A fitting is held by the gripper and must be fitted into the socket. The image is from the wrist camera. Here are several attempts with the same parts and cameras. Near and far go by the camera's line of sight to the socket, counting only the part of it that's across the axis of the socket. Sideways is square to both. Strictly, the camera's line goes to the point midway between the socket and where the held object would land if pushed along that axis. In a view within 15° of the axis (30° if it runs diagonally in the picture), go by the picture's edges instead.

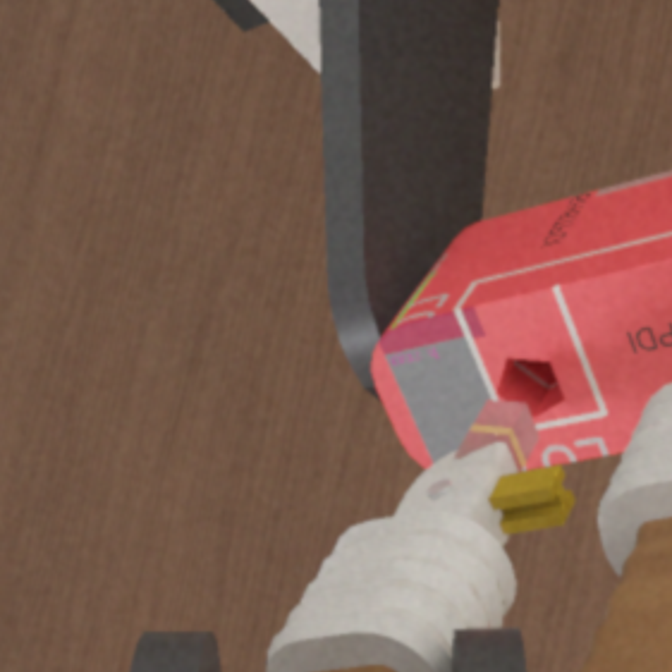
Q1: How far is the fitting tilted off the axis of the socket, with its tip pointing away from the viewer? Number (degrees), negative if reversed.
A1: 0
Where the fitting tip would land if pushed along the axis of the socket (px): (531, 386)
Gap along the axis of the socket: 6.5 mm

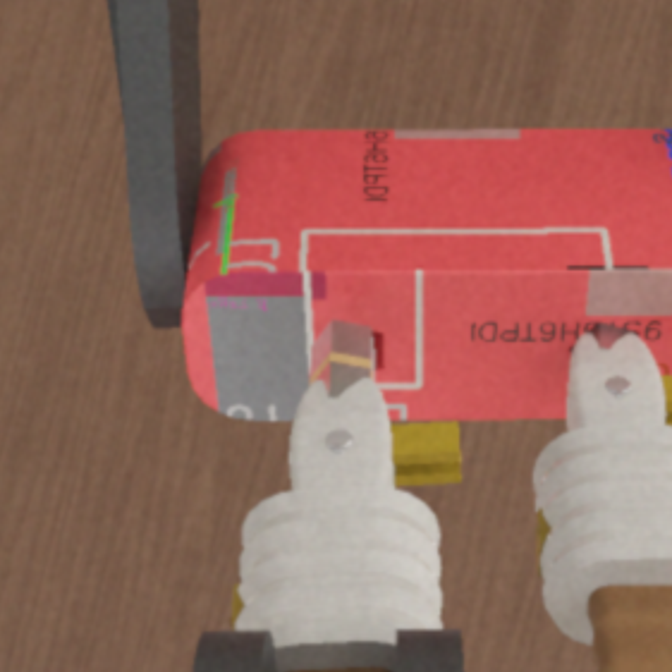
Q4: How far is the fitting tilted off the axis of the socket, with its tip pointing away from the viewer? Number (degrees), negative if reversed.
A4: -1
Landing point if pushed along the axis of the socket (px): (346, 309)
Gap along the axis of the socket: 4.4 mm

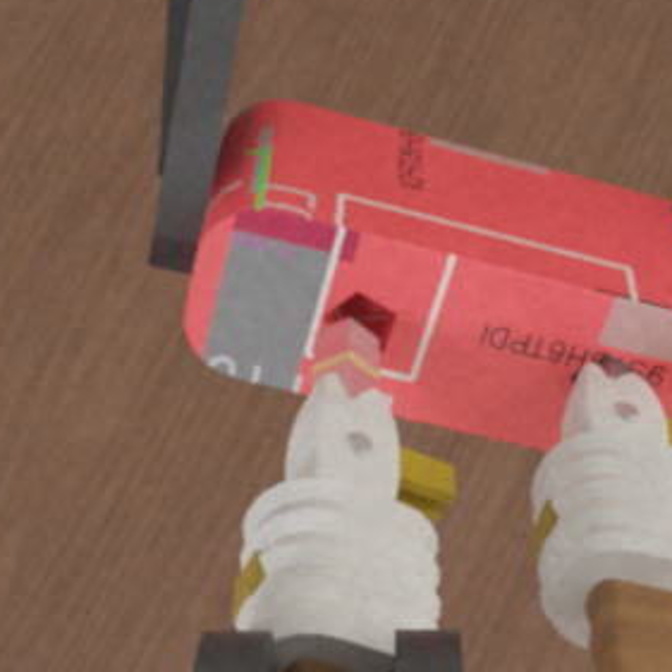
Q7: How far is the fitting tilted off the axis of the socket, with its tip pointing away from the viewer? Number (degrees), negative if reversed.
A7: -9
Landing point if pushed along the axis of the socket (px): (346, 322)
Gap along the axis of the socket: 3.1 mm

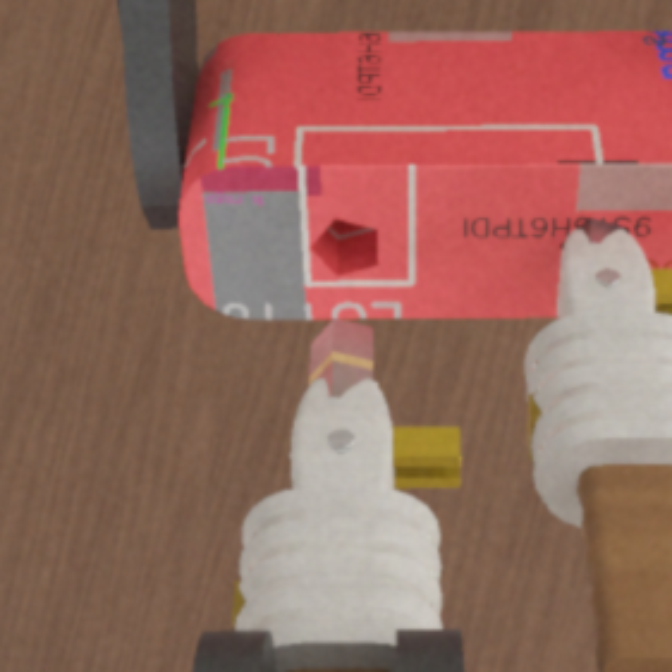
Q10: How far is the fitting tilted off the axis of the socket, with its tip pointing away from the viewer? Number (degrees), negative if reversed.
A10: 0
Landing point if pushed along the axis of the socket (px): (347, 247)
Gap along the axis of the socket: 12.9 mm

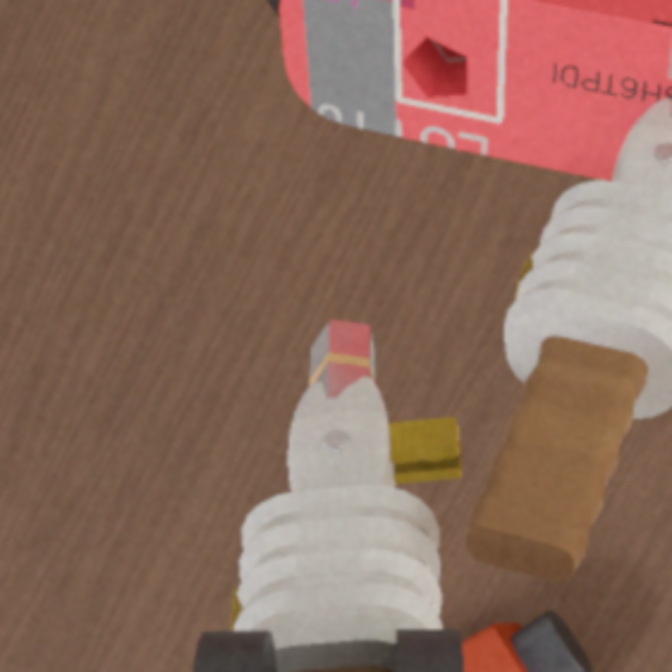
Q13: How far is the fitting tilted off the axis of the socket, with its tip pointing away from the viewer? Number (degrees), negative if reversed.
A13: 13
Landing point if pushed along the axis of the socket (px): (437, 164)
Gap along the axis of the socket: 24.2 mm

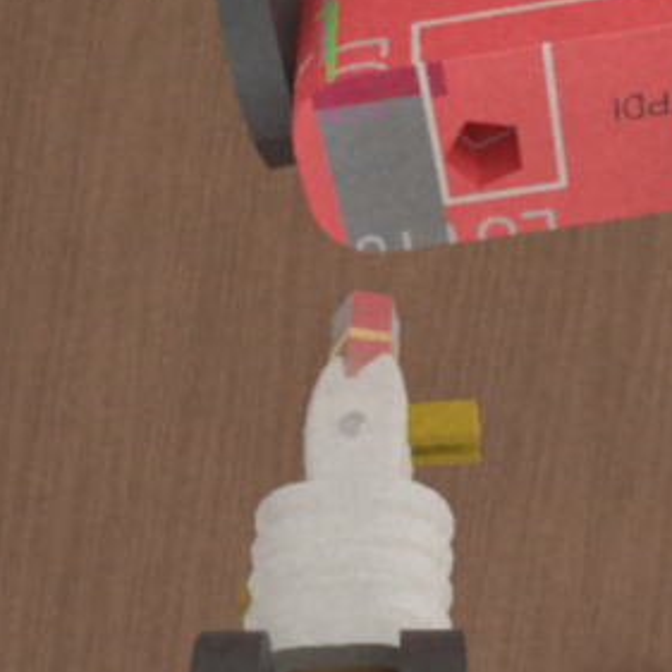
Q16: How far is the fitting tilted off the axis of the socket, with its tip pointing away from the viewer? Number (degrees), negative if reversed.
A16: -5
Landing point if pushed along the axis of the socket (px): (368, 284)
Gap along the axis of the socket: 3.6 mm

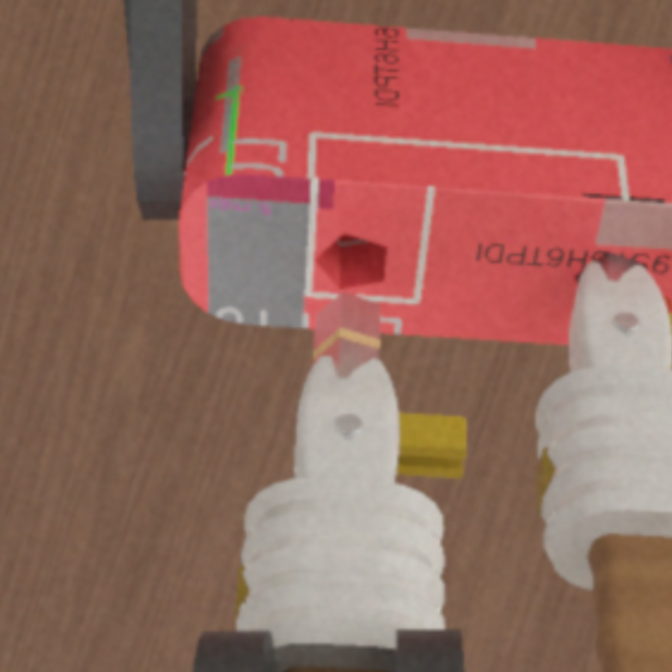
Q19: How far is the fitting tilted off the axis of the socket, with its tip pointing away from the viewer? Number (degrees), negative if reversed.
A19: 0
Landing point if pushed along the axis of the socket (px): (351, 262)
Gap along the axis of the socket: 6.4 mm

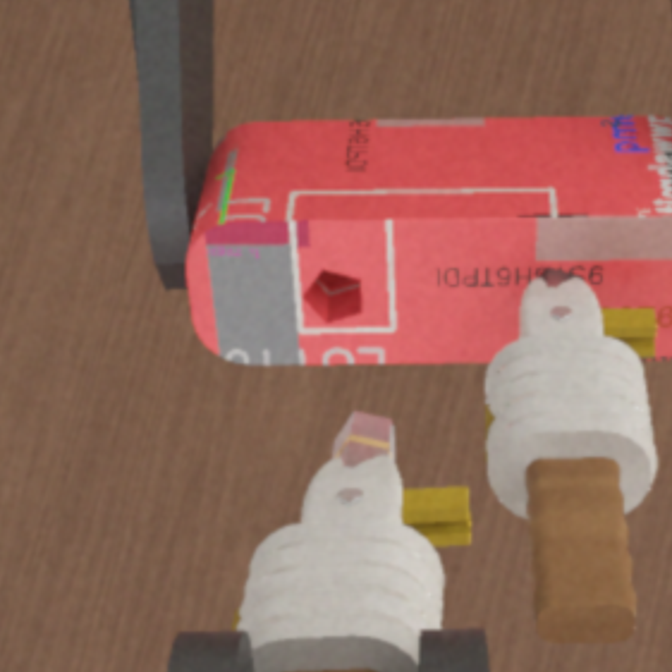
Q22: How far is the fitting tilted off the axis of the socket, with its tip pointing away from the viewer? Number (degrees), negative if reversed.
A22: 7
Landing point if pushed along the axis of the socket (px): (378, 273)
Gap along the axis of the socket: 27.3 mm
